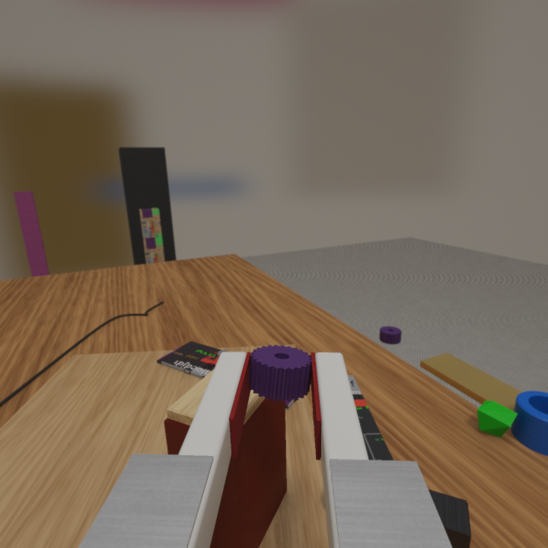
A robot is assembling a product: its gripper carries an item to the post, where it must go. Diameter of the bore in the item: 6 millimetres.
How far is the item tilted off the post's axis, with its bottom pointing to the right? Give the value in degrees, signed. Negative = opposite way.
-7
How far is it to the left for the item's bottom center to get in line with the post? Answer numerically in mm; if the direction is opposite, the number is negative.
+24.2
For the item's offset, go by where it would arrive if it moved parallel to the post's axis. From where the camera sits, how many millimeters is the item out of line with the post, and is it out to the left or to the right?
24.2 mm, to the right
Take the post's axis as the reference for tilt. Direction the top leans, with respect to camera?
Away from the camera.
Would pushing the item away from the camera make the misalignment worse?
No
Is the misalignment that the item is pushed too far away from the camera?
No
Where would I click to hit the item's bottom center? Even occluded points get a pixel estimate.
[279, 386]
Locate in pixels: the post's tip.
[223, 352]
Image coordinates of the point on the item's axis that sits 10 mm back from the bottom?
[281, 362]
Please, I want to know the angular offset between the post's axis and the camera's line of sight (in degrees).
62
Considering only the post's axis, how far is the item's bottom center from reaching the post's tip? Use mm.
3.1 mm
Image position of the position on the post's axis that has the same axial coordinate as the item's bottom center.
[222, 347]
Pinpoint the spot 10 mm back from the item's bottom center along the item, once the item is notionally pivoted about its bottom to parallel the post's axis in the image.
[278, 363]
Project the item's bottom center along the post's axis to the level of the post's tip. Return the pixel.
[279, 392]
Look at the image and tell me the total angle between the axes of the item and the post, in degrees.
9
